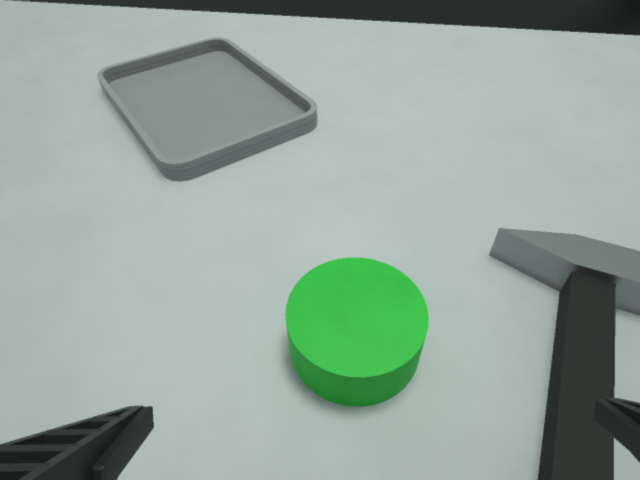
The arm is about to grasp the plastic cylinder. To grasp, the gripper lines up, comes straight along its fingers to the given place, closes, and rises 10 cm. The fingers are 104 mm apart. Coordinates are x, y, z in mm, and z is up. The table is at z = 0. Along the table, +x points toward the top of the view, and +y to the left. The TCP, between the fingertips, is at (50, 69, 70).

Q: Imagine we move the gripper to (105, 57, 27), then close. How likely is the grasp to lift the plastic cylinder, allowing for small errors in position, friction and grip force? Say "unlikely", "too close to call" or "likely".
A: too close to call
